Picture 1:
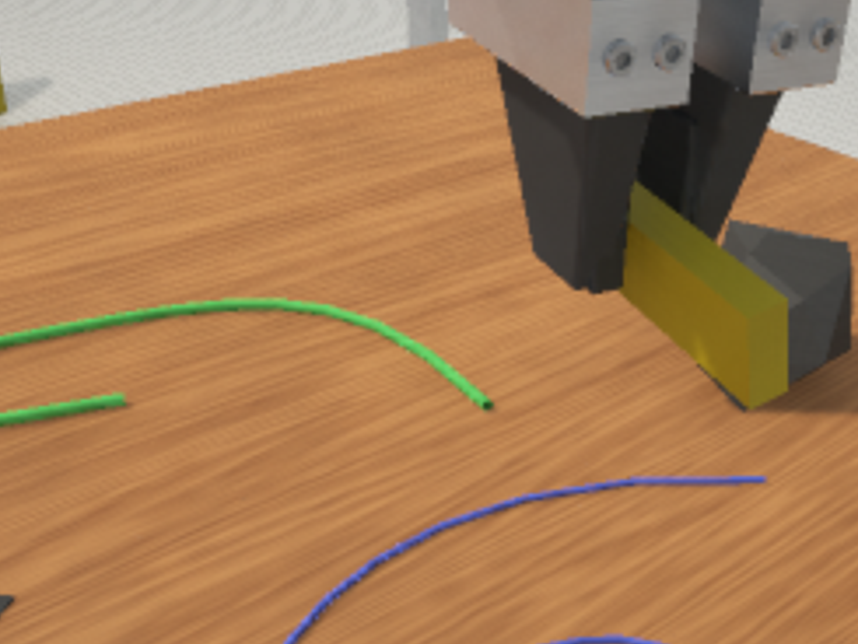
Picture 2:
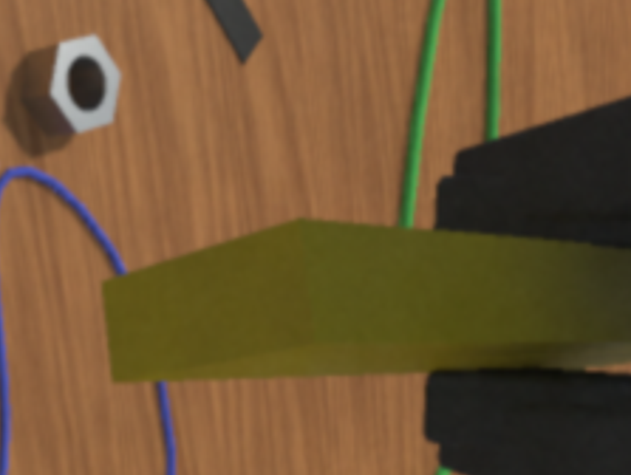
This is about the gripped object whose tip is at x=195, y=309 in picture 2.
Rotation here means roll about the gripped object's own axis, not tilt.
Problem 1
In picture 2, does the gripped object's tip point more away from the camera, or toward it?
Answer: Toward
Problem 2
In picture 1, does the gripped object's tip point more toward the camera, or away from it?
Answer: Toward
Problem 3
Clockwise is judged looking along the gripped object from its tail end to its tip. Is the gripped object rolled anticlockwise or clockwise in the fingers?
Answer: Clockwise
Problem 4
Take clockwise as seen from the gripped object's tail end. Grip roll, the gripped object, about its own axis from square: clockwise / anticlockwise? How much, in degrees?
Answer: Clockwise, 11.8 deg
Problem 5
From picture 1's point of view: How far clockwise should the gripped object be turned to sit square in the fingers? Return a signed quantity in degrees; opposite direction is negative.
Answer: +11.8
